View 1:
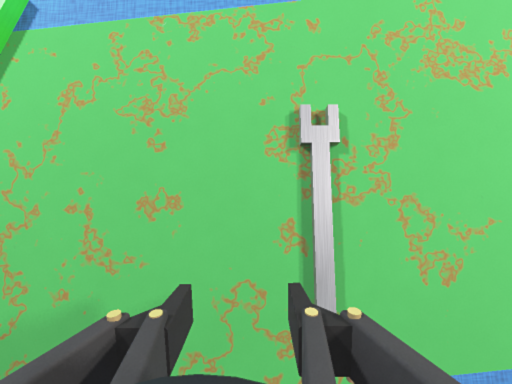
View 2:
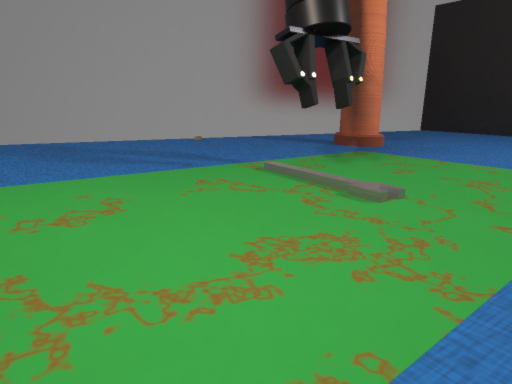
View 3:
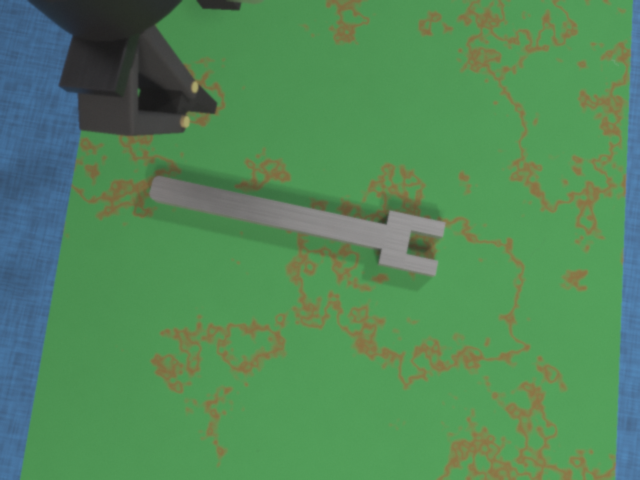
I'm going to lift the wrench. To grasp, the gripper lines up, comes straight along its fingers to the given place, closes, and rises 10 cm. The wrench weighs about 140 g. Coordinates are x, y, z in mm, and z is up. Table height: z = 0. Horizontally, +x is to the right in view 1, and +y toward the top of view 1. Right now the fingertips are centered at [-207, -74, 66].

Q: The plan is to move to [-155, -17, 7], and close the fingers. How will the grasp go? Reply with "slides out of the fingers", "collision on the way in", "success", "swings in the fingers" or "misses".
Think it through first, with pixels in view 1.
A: Open fingertips: [287, 196] and [348, 195]
Their height above the table: 7 mm
Way in: clear.
The fingers overlap it by 3 mm from their tips.
Width at the pads: 13 mm
Once gripped, the pads press on it head-on.
Weight: about 140 g
Center of mass: [321, 197]
The pads can hold that.
Answer: success
